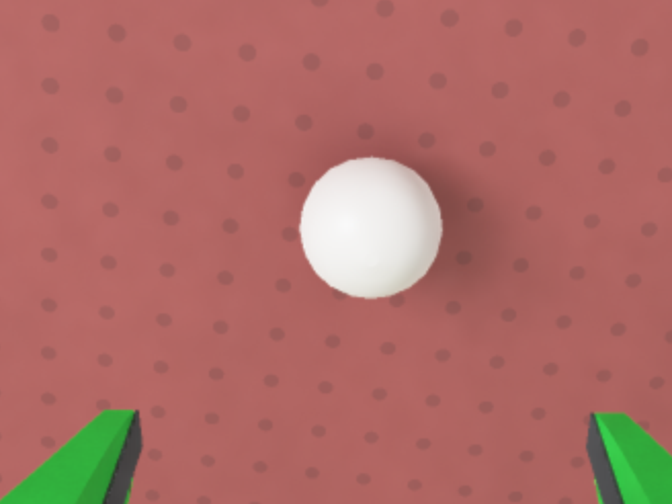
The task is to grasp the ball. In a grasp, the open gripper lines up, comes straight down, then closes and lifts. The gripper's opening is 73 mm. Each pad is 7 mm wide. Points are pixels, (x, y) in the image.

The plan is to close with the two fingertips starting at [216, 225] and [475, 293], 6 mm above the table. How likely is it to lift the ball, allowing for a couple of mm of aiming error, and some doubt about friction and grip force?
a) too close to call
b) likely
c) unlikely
a
